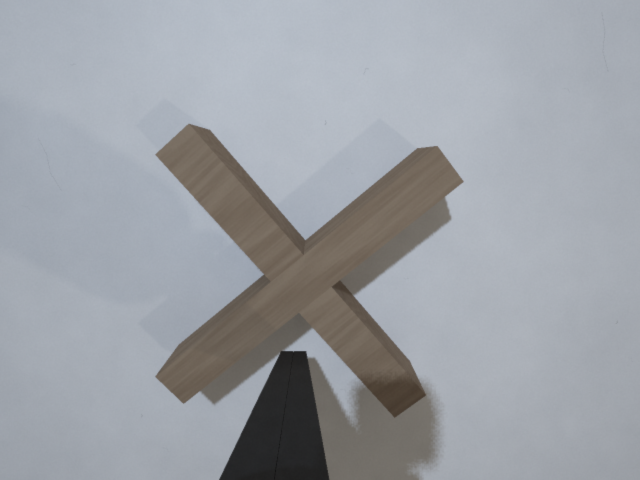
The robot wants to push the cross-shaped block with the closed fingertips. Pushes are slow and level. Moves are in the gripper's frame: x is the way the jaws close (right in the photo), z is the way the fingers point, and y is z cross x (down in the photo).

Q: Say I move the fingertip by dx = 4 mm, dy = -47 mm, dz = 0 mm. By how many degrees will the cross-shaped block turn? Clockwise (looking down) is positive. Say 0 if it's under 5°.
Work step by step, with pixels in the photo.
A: The push goes from (293, 355) to (300, 262).
In the photo, it goes mostly up.
The center of mass is at (302, 273).
The push's line passes through the center of mass.
Pushing up, through the center of mass, slides it with almost no turn.
Answer: 0

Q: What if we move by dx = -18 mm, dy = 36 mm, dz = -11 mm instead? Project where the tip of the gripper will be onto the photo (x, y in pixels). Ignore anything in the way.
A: (255, 435)

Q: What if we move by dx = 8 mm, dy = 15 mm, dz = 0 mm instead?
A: (309, 383)

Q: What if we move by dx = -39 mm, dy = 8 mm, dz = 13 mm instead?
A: (222, 355)

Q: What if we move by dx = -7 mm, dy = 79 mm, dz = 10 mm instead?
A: (284, 474)

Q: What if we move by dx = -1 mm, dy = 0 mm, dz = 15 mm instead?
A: (294, 340)
